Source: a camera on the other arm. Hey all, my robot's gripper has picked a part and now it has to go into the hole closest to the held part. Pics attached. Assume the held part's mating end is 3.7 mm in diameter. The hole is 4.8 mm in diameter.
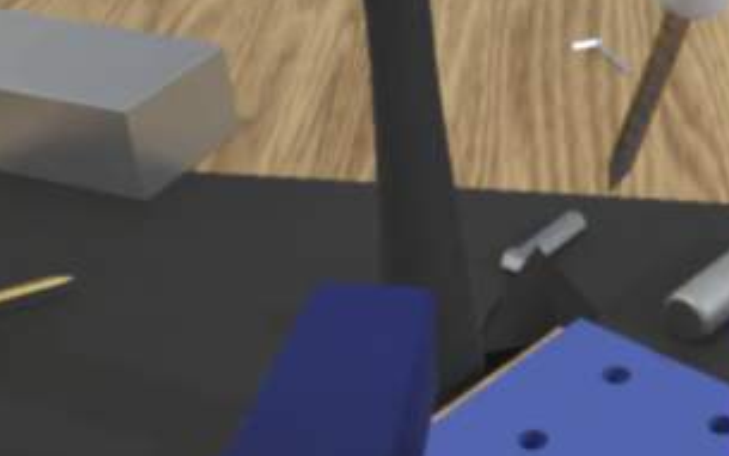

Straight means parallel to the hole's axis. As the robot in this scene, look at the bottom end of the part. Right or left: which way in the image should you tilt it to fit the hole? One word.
right

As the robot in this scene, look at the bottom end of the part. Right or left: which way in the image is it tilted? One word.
left

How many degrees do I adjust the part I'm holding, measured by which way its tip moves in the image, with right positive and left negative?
16°

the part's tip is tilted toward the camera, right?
no

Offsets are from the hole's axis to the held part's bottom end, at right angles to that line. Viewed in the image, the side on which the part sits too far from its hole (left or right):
Left

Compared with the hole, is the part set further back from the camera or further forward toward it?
Further back

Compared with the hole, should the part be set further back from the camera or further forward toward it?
Further forward

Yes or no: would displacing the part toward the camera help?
Yes
